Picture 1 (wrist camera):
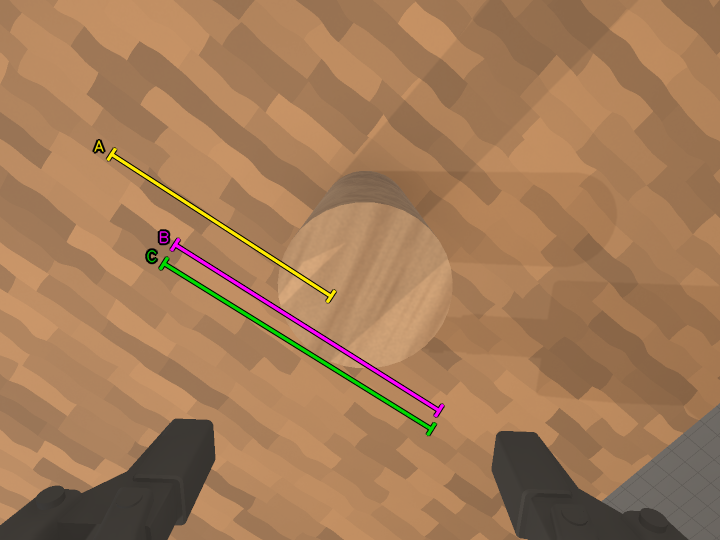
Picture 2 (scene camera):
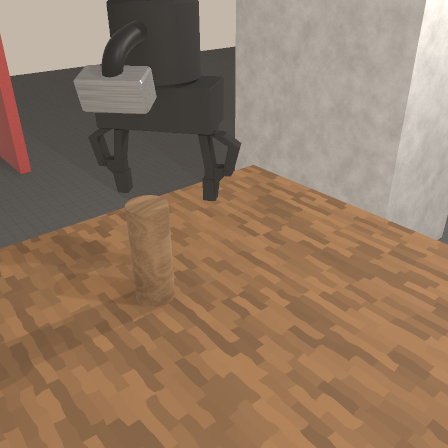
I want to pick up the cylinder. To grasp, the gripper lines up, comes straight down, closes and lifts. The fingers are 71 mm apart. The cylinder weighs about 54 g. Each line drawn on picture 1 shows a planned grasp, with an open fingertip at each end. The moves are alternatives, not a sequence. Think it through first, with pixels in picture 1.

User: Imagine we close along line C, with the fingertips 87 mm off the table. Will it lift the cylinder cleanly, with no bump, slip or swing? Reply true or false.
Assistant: Open fingertips: [163, 263] and [431, 429]
Way in: clear.
The fingers overlap it by 6 mm from their tips.
They meet a corner or a slope.
That's too steep for friction to hold.
Answer: false

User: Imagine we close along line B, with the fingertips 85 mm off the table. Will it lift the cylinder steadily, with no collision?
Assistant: Open fingertips: [175, 244] and [439, 410]
Way in: clear.
The fingers overlap it by 8 mm from their tips.
They meet a corner or a slope.
That's too steep for friction to hold.
Answer: No
